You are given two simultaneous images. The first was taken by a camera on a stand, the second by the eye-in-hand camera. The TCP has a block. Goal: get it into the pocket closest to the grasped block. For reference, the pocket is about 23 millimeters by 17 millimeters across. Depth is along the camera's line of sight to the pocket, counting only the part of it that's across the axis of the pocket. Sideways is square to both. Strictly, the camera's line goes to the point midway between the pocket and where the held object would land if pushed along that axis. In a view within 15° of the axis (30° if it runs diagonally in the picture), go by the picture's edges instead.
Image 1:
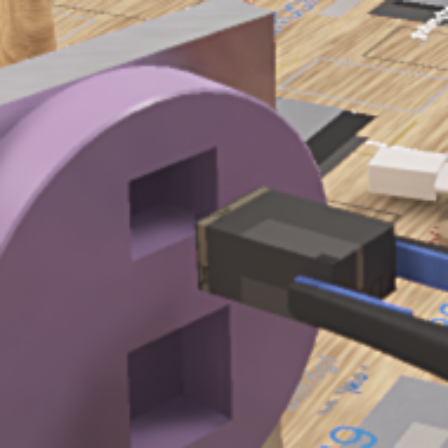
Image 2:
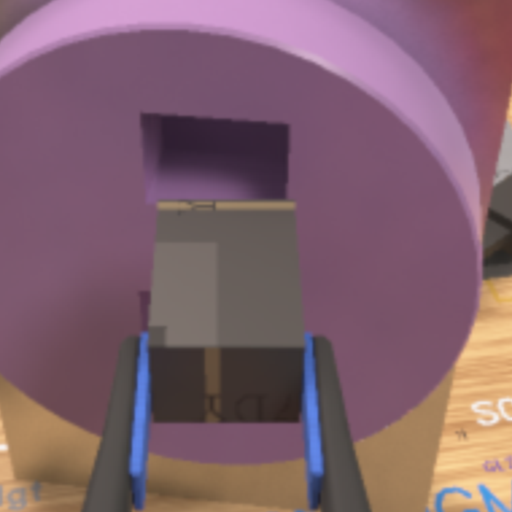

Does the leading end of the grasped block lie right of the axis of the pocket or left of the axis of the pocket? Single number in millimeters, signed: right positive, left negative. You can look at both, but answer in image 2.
4.3
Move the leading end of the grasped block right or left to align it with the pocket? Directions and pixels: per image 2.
left
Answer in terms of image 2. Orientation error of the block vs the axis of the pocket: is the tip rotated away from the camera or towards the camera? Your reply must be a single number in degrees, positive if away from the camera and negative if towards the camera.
3.5
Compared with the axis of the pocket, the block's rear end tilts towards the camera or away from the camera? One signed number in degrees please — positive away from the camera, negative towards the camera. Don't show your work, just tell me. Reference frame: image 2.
-3.5
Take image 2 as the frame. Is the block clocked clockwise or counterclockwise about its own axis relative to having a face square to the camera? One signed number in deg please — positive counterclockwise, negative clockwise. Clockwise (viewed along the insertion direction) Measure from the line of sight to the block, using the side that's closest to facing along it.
0.0
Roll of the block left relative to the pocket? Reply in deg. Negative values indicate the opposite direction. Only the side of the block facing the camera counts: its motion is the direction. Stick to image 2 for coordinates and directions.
0.0
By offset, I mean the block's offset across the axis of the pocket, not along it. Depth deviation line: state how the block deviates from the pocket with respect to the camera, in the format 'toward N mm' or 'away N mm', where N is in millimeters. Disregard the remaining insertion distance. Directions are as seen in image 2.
away 3.8 mm
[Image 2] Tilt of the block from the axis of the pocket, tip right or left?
left
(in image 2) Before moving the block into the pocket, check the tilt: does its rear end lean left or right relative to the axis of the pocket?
right
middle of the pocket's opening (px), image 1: (174, 203)
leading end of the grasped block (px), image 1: (229, 236)
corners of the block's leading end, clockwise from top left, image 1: (193, 222), (259, 185), (262, 250), (197, 289)
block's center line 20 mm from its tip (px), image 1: (311, 261)
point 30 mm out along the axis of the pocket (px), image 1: (281, 251)
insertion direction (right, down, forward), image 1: [-0.71, -0.21, 0.68]
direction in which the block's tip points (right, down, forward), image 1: [-0.80, -0.14, 0.58]
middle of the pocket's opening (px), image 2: (215, 165)
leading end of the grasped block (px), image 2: (226, 236)
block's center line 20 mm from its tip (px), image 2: (226, 323)
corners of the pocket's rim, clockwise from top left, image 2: (139, 112), (290, 123), (286, 214), (145, 203)
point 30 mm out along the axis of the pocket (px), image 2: (182, 290)
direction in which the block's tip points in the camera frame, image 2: [0.00, -0.69, 0.72]
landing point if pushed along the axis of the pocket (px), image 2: (236, 190)
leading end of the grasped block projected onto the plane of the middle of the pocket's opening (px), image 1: (188, 218)
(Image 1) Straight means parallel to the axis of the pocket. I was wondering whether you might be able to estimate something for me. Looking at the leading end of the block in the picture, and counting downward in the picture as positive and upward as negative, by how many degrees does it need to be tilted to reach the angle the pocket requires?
-6.3°
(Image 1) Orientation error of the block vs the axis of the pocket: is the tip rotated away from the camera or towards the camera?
towards
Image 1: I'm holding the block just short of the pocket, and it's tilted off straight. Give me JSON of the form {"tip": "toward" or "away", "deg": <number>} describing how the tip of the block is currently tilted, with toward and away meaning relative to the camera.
{"tip": "toward", "deg": 5.4}
